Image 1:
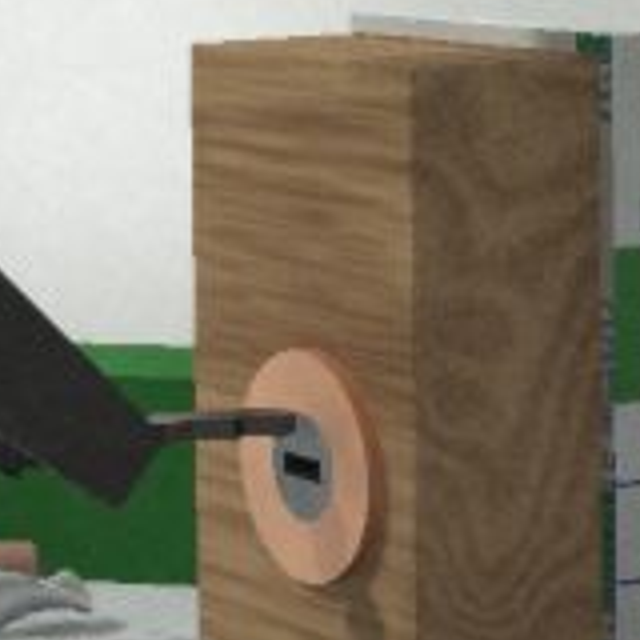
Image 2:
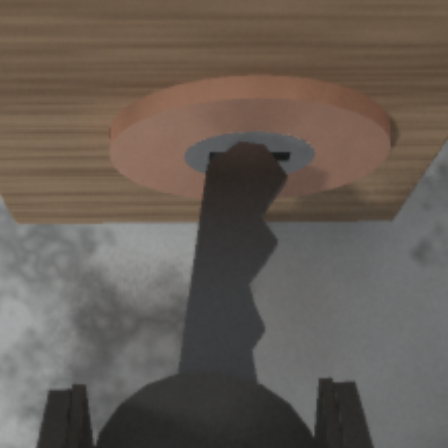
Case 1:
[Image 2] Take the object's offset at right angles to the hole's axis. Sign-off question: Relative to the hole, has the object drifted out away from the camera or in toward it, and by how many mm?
In toward the camera, 6 mm
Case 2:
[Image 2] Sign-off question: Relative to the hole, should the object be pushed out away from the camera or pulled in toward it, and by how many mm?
Out away from the camera, 6 mm
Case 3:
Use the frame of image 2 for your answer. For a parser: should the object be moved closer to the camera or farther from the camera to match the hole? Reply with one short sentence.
It should be moved farther from the camera.
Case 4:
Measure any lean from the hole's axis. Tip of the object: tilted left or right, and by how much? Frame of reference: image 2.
Right by 9°
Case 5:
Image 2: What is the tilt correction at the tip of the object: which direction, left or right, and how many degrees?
Left, 9°
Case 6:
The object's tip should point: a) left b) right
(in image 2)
a
